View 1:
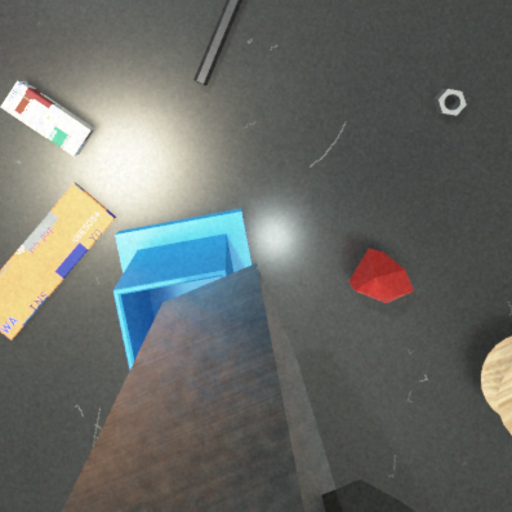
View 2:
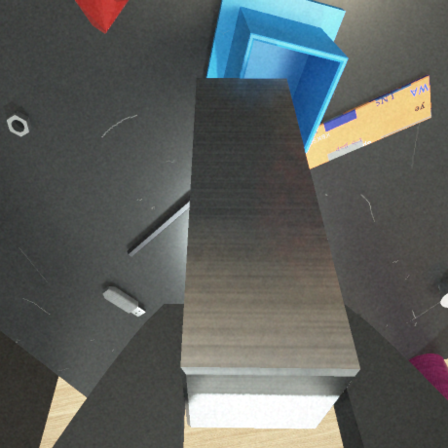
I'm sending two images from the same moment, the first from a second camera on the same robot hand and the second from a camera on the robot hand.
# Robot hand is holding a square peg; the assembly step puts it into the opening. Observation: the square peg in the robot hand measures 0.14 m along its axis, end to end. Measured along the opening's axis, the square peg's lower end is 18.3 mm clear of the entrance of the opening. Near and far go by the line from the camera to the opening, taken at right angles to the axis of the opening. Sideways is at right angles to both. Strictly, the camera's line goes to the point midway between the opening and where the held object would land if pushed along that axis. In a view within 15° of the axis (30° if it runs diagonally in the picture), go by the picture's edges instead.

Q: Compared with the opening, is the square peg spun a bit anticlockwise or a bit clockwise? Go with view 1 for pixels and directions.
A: anticlockwise
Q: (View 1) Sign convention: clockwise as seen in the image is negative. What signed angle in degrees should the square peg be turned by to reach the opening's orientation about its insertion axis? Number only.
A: -12
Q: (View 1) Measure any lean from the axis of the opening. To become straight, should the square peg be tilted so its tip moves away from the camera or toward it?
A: It should be tilted so its tip moves toward the camera.
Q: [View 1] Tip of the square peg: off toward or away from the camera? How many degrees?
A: Away, 6°
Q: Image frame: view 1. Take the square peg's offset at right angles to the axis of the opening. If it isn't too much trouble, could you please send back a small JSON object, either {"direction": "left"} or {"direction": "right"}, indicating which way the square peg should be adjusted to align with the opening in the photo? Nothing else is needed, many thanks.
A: {"direction": "left"}
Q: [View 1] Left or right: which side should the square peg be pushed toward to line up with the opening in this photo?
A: left
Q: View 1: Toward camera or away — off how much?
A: 14 mm toward the camera.
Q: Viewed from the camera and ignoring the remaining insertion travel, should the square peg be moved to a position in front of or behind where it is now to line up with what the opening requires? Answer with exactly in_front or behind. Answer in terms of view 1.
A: behind
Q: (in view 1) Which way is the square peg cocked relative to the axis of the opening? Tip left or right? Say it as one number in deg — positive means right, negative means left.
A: 1
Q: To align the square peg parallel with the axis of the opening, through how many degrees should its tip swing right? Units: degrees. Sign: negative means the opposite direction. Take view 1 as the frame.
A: -1
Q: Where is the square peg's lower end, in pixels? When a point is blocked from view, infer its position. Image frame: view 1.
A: (229, 329)
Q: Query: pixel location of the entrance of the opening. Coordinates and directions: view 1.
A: (180, 335)
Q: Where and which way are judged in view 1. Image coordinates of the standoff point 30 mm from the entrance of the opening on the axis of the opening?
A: (172, 374)
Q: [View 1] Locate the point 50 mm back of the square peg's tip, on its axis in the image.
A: (227, 391)
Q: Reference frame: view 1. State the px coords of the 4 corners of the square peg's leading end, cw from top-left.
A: (166, 303), (254, 266), (292, 356), (203, 393)
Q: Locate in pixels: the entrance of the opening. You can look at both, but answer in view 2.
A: (282, 100)
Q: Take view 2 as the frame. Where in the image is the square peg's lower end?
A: (238, 120)
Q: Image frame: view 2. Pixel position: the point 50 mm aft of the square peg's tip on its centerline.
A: (243, 185)
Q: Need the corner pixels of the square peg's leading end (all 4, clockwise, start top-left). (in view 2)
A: (199, 79), (283, 80), (271, 154), (200, 154)
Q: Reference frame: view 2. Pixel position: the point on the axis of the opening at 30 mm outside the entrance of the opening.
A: (292, 125)
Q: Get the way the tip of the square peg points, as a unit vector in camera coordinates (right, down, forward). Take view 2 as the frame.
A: [0.01, -0.80, 0.60]
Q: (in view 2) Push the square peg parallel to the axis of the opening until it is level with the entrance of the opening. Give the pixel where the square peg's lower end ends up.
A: (235, 105)
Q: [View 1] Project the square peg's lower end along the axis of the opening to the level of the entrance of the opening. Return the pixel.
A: (229, 309)
